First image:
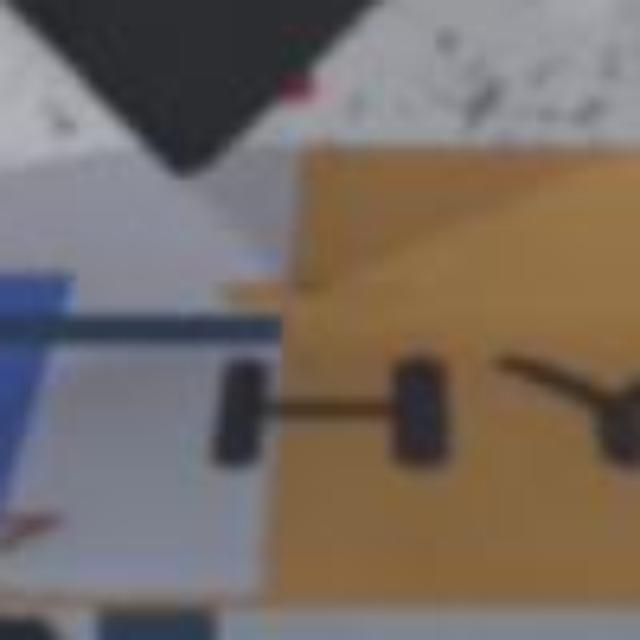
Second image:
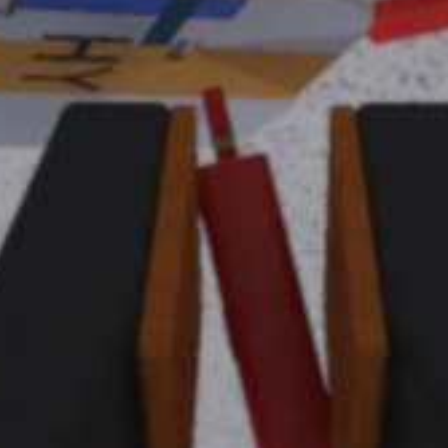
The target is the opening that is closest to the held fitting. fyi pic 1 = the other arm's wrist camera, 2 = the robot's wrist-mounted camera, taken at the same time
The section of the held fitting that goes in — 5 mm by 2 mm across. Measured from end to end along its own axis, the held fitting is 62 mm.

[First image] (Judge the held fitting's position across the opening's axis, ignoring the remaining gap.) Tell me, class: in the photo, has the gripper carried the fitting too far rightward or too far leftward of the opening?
It has carried it too far leftward.
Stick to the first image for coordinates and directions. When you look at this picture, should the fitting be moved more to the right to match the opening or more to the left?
right
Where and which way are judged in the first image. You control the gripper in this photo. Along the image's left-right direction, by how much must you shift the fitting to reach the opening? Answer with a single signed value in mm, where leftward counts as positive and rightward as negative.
-2 mm
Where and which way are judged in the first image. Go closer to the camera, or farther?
Closer.
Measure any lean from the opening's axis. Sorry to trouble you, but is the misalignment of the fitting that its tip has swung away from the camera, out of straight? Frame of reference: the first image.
No
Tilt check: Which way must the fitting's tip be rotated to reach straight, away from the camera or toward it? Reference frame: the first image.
The tip must be rotated 8° away from the camera.
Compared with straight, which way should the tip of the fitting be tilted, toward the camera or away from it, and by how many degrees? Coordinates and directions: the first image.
Away from the camera, 8°
